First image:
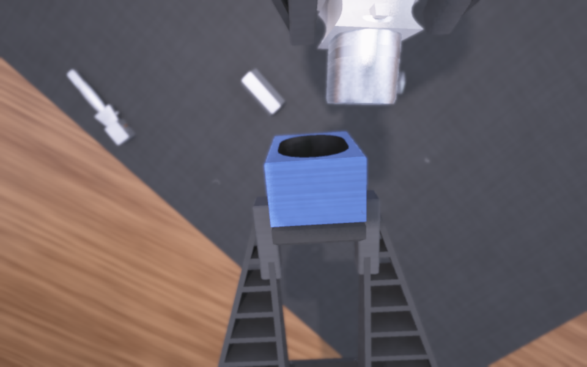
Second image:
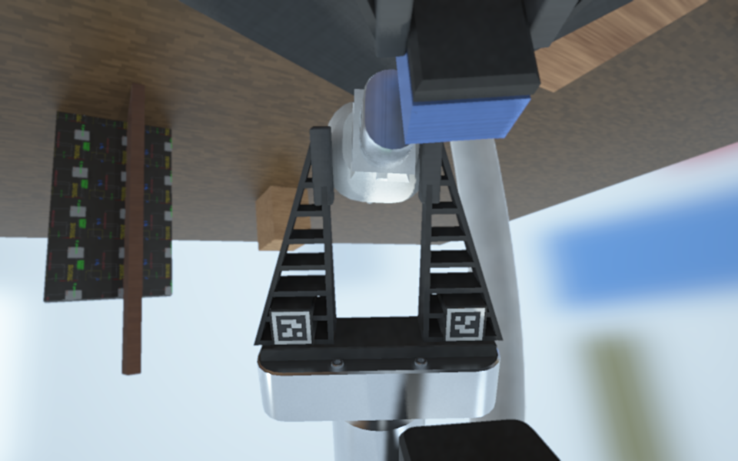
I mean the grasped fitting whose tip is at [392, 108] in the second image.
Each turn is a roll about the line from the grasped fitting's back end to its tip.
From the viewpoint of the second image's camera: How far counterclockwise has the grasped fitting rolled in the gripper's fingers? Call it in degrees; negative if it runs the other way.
-2.5

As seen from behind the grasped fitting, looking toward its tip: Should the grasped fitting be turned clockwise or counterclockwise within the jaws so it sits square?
clockwise
